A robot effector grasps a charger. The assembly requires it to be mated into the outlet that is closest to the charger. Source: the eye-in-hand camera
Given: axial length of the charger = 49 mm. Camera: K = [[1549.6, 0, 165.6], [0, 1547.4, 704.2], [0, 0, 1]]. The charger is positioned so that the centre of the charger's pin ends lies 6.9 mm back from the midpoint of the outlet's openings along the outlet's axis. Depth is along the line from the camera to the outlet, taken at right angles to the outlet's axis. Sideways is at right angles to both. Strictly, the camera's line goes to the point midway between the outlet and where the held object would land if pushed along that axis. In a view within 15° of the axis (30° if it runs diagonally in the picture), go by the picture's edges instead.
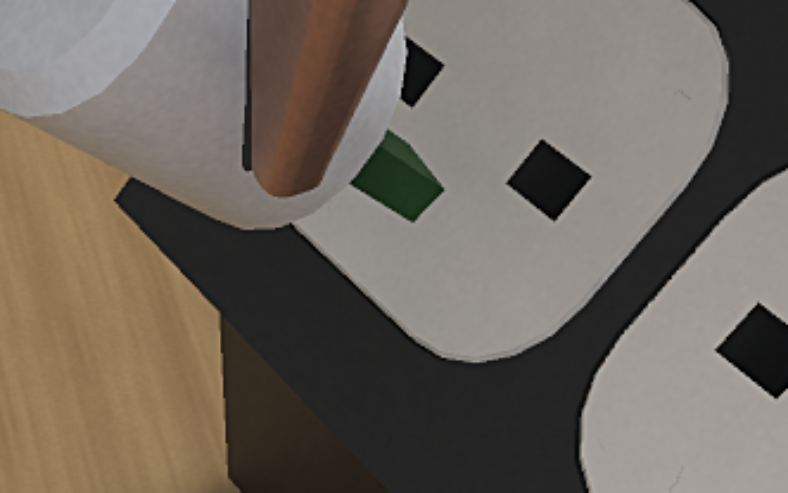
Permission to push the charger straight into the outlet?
No. Swing the charger's tail end 3° toward the top of the picture and 7° further from the camera, pivoting on its tip. Roll it 10° anticlockwise, as seen from its tail end. Move the charger 5.9 mm toward the top of the picture and 7.0 mm nearer to the camera. Then guide it straight in.

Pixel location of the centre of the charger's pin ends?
[352, 106]

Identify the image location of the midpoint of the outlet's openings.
[474, 123]

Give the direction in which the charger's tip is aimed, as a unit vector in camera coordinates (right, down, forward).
[0.60, 0.04, 0.80]

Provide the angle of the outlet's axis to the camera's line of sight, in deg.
41°

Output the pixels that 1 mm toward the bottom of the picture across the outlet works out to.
11.6

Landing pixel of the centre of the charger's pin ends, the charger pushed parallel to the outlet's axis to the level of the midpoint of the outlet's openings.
[391, 139]
